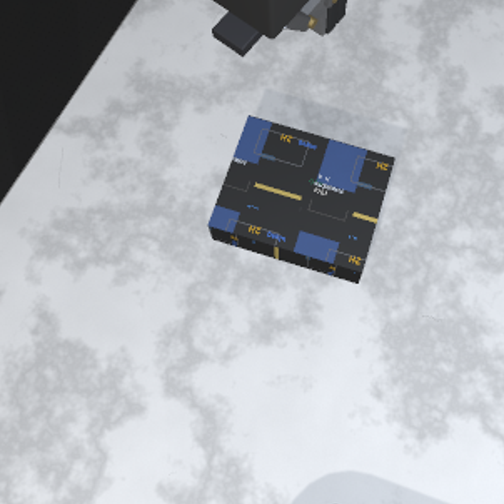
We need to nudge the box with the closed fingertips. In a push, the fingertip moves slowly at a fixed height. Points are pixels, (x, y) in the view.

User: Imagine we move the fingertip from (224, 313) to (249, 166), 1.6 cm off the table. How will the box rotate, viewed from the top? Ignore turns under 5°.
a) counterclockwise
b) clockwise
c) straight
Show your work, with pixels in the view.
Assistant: In the view, it goes mostly up.
The center of mass is at (302, 199).
The push's line passes left of the center of mass.
Pushing up, left of the center of mass, turns it clockwise.
Answer: b
